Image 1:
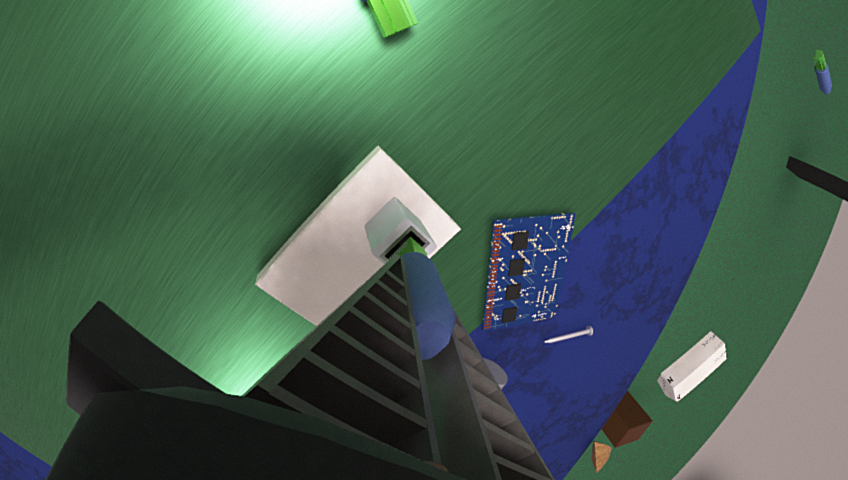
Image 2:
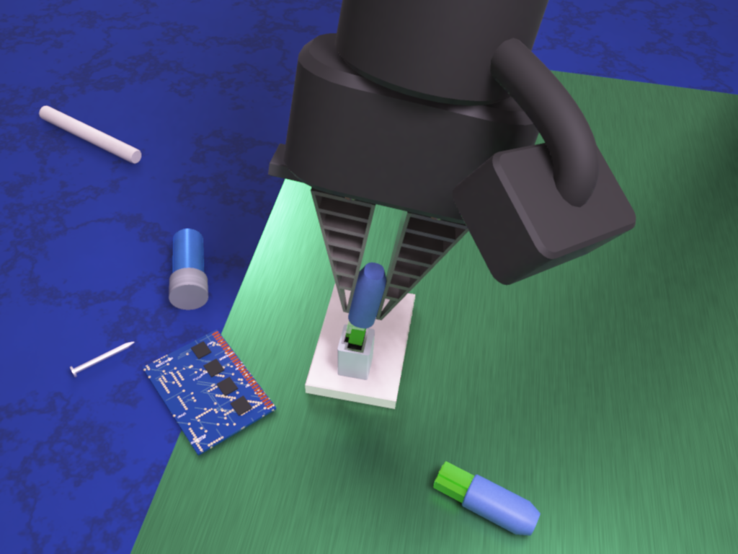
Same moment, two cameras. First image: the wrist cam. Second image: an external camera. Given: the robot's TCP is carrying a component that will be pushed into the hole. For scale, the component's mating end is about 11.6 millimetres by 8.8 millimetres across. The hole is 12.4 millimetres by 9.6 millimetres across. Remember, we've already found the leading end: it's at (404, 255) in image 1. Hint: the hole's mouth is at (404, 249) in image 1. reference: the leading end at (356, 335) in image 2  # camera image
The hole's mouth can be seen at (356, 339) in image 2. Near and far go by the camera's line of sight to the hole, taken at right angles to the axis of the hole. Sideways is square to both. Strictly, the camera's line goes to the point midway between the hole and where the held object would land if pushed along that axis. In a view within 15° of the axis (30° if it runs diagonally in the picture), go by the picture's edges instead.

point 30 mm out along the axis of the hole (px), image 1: (428, 300)
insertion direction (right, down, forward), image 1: [-0.26, -0.45, 0.85]
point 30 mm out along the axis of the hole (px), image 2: (358, 300)
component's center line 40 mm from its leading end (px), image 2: (371, 281)
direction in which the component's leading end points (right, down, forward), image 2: [-0.18, 0.66, 0.73]
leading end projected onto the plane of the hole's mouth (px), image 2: (356, 338)
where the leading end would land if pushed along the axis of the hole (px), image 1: (403, 251)
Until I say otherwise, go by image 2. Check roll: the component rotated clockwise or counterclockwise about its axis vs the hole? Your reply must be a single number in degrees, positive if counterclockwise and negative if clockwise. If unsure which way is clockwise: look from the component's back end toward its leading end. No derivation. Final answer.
3
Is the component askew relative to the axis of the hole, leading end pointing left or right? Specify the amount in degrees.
left, 8°
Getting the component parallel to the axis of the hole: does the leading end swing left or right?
right
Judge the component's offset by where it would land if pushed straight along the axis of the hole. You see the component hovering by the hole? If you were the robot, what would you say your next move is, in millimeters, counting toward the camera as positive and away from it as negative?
+0.9 mm
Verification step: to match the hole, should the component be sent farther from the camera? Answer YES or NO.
NO
